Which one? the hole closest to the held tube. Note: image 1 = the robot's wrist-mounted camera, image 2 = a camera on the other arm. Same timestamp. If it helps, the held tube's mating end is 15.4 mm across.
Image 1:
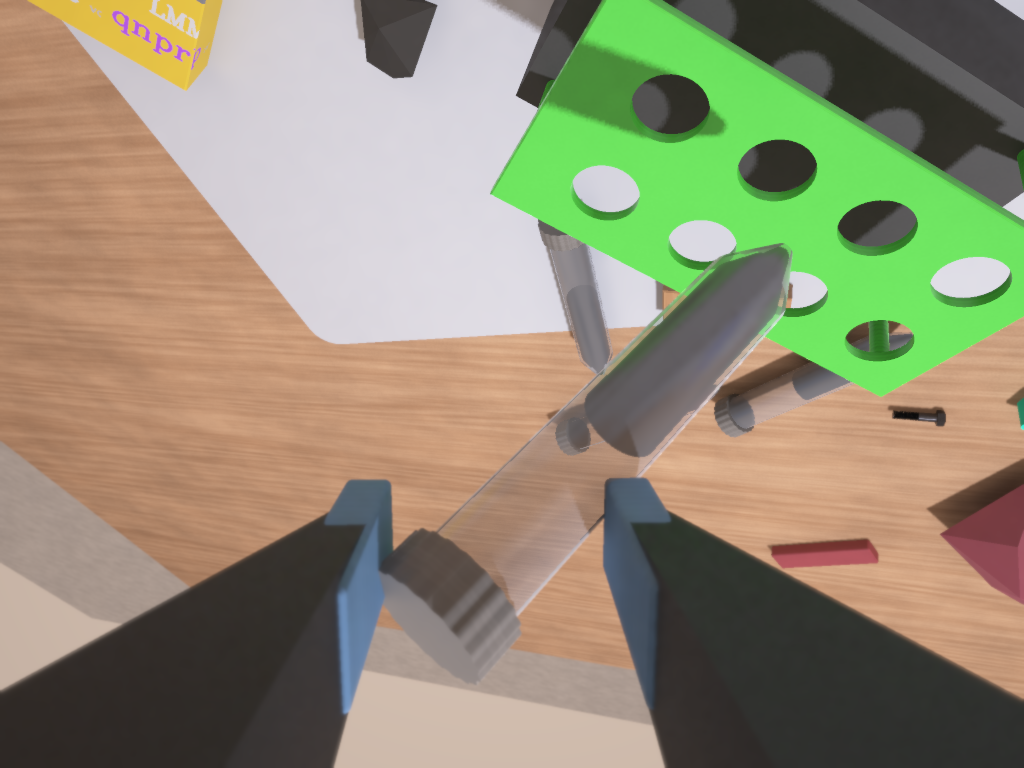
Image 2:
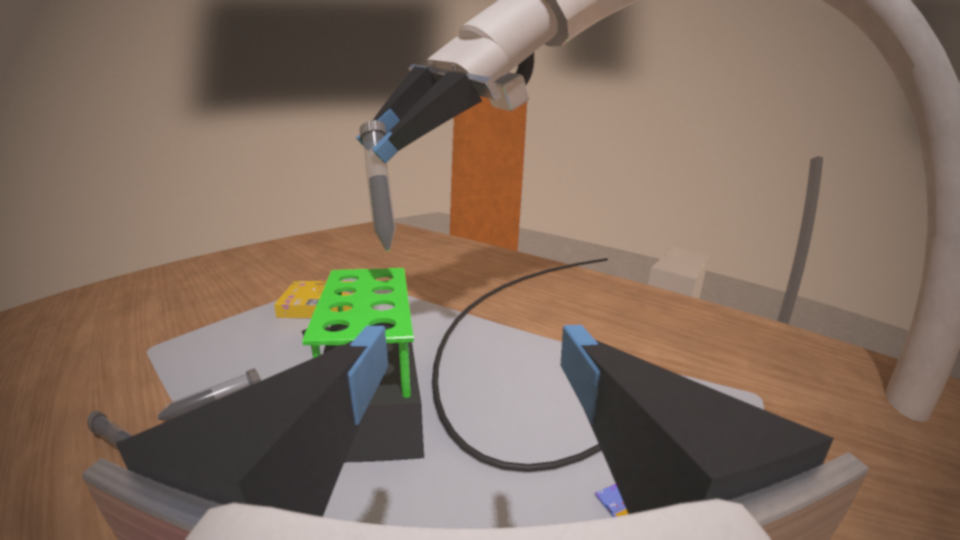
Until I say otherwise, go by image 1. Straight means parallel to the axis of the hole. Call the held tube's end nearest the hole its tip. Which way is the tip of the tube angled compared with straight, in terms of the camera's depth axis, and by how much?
Away from the camera, 10°
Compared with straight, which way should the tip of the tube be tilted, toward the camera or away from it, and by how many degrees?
Toward the camera, 10°
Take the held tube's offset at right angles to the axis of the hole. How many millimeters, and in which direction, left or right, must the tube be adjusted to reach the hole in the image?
2.1 mm, left
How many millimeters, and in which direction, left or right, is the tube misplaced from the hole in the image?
2.1 mm, right
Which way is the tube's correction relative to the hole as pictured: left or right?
Left
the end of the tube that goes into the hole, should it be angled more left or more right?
left
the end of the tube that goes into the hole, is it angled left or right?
right
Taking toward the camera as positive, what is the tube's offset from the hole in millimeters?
3.6 mm
